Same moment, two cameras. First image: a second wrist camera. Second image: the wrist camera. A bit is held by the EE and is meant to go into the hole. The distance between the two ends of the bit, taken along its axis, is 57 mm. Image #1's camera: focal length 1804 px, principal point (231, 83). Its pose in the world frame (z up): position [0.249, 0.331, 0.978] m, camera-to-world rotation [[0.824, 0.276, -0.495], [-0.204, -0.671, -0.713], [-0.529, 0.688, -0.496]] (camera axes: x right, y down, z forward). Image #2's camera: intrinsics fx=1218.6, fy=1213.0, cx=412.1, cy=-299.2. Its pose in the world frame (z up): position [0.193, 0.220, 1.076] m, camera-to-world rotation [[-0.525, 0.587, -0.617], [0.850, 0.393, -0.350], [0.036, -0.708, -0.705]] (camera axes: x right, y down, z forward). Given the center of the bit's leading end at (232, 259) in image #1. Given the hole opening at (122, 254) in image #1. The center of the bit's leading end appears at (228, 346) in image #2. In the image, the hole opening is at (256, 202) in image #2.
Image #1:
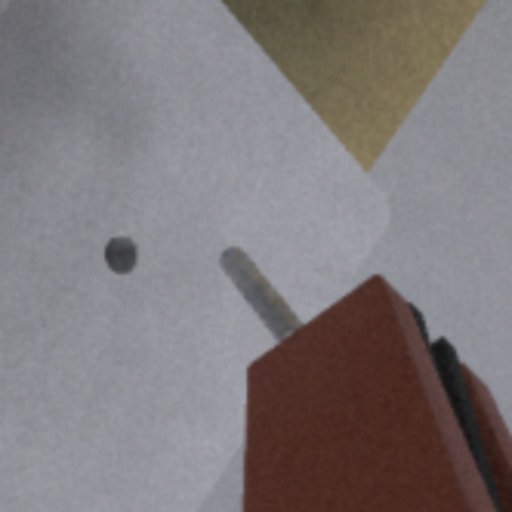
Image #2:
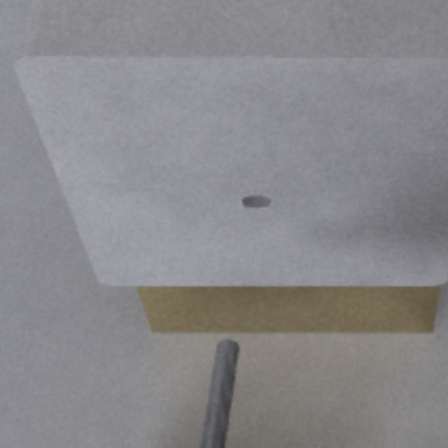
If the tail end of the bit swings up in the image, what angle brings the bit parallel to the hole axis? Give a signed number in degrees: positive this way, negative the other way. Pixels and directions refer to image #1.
+19.9

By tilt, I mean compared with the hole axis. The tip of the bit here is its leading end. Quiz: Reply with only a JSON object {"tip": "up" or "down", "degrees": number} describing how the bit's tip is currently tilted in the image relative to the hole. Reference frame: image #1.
{"tip": "up", "degrees": 19.9}

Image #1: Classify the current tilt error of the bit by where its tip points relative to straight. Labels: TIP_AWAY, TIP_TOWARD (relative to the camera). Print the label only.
TIP_AWAY

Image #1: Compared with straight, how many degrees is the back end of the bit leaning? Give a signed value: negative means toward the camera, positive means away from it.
-22.2°

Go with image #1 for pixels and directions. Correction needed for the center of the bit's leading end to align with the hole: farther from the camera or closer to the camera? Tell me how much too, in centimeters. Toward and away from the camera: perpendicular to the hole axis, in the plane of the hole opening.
0.17 cm closer

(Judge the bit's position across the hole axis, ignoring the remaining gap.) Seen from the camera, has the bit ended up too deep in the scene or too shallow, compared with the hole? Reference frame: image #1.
Too deep
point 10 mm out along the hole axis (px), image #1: (168, 249)
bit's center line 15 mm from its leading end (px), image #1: (269, 305)
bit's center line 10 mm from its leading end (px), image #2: (219, 405)
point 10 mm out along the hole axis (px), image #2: (251, 271)
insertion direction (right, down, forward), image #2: [-0.01, -0.71, 0.71]
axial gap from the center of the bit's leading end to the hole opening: 2.02 cm
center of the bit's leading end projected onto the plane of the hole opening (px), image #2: (240, 202)
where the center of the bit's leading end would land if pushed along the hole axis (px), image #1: (134, 267)

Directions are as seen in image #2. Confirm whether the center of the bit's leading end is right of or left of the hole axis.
left

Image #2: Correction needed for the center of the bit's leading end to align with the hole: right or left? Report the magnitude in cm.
0.24 cm right
